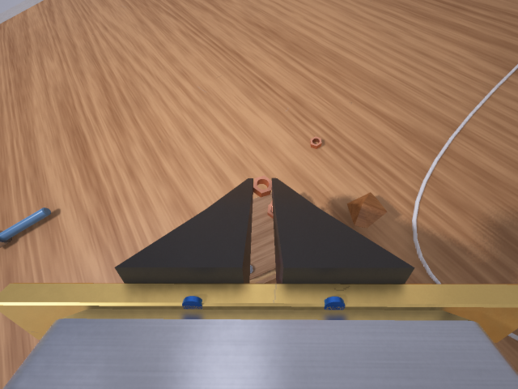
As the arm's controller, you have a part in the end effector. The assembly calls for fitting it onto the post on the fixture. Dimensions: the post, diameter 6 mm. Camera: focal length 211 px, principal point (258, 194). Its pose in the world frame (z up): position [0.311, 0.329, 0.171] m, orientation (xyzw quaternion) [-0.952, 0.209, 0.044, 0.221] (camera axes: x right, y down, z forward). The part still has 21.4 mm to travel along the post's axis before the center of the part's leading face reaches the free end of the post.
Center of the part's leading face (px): (261, 188)
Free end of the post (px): (275, 203)
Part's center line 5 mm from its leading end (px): (262, 184)
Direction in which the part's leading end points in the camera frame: [-0.09, 0.47, 0.88]
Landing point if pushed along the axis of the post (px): (262, 205)
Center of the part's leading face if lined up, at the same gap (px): (276, 186)

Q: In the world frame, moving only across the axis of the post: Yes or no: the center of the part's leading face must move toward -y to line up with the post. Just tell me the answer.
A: Yes

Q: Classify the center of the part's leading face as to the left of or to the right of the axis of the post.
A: Left

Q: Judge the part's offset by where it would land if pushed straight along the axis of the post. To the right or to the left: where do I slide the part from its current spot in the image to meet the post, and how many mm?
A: To the right, 8.0 mm

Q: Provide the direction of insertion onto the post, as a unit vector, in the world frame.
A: [-0.15, 0.00, -0.99]

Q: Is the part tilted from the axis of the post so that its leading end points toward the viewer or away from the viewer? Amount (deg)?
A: Hard to tell from this view: probably between 21° toward and 12° away. I'd look again from closer, or from another side.

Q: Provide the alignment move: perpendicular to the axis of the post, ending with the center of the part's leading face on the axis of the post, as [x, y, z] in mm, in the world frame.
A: [7.8, -2.0, -1.2]

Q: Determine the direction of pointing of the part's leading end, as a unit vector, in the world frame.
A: [-0.27, 0.04, -0.96]

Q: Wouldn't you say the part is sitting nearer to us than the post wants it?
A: Yes

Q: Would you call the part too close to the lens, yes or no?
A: Yes

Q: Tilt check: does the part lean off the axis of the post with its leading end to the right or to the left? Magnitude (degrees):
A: Can't tell exactly from this view: probably between 17° left and 13° right. A closer look or another angle would help.
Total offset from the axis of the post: 8.1 mm
